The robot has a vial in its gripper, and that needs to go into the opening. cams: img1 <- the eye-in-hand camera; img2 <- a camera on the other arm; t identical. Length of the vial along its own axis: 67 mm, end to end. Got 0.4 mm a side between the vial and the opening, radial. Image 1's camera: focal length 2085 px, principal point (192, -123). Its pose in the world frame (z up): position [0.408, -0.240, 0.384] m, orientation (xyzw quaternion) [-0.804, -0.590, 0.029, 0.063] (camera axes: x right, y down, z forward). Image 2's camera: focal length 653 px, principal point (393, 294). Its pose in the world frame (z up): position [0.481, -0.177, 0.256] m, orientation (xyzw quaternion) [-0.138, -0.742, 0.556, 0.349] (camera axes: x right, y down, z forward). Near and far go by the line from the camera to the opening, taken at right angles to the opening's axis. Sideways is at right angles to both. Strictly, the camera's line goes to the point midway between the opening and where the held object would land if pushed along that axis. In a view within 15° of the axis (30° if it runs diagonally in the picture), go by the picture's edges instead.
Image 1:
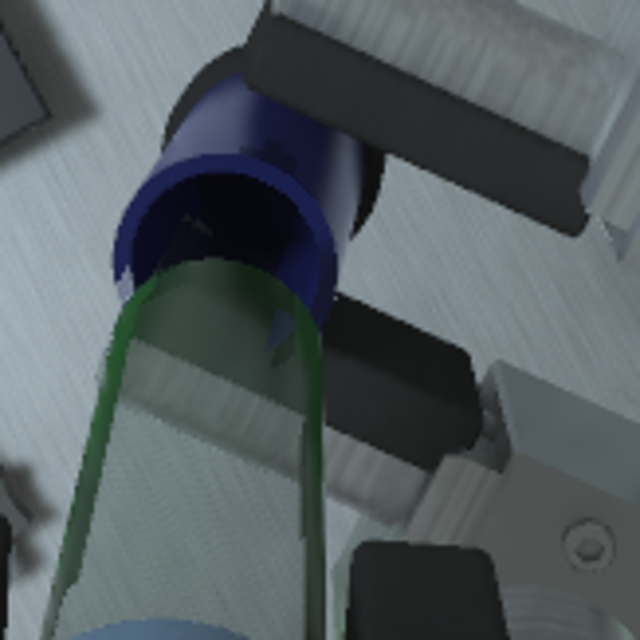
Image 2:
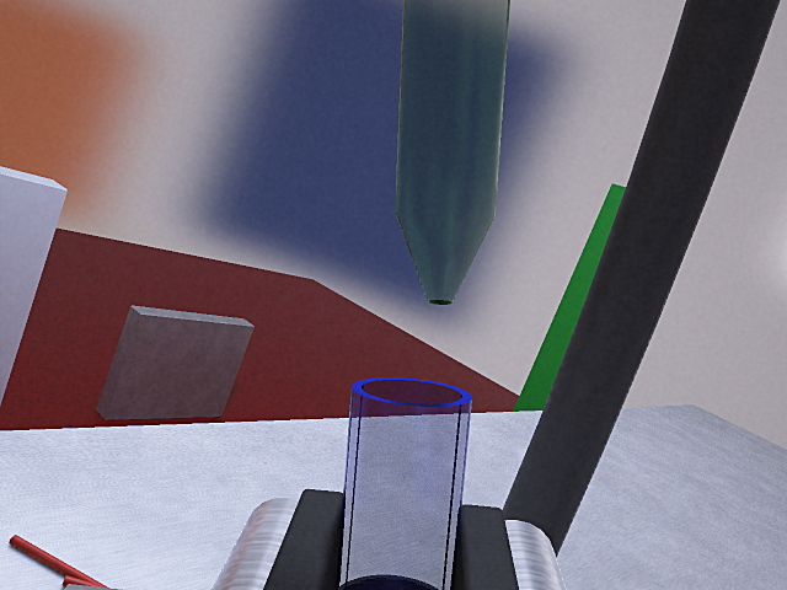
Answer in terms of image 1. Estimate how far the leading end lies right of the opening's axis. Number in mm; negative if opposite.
0.6
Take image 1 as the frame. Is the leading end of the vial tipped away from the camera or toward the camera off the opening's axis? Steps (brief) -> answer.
If it were straight, the vial would be seen about 19° from end-on
It's seen about 22° from end-on
Its back end leans 22 - 19 = 3° away from the camera, so its leading end points toward the camera
Answer: toward
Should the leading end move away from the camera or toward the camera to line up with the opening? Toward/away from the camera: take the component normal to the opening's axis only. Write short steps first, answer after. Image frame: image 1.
Image 1: leading end at (224, 287), opening at (224, 265)
Image 2: leading end at (439, 302), opening at (411, 391)
Let g be the gap along the axis, d the offset away from image 1's camera, and s the offset to the right in image 1
s ≈ 0.6 mm
In image 1 it looks 1.3 mm out along the axis: 0.31 g + 0.95 d - 0.01 s = 1.3
In image 2 it looks 12.0 mm out along the axis: 0.98 g - 0.01 d - 0.22 s = 12.0
Solving: g = 12.4 mm, d = -2.7 mm
Answer: away
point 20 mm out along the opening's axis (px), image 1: (182, 358)
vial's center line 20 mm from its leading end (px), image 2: (448, 148)
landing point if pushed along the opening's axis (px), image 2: (431, 393)
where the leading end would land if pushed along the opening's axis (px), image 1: (246, 236)
